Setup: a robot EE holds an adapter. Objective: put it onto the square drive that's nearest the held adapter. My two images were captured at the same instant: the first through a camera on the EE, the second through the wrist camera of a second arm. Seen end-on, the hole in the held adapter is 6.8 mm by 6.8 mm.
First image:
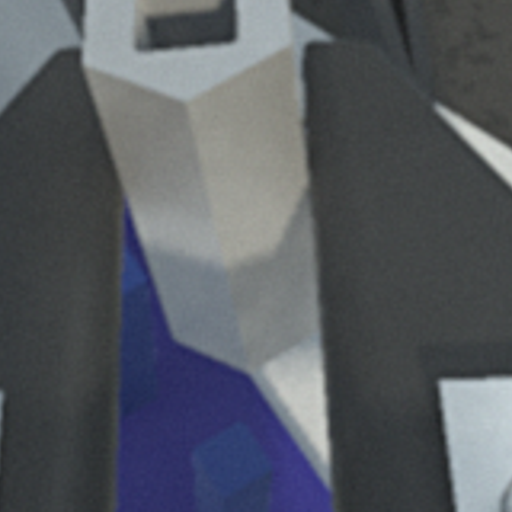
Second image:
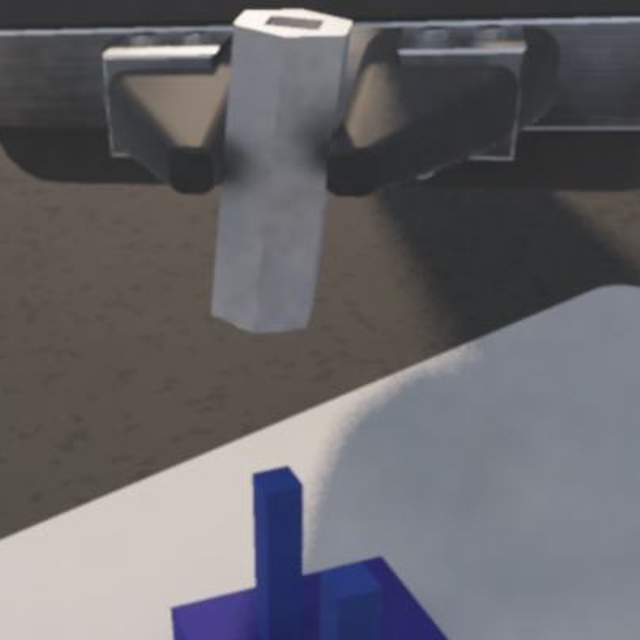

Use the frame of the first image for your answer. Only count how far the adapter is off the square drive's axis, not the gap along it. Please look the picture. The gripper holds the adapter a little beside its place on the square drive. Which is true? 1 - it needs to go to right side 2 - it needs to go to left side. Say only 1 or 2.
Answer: 2

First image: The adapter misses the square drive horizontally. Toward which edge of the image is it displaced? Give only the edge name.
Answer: right

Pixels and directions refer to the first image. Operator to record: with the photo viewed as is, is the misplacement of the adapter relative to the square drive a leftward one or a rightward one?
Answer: Rightward

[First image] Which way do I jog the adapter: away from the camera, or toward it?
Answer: toward

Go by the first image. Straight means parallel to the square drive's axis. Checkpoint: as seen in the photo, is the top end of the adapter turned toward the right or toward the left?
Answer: left

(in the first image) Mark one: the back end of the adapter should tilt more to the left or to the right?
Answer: right

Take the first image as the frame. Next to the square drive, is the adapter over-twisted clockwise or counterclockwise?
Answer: clockwise

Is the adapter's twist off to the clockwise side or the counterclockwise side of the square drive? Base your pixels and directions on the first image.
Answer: clockwise
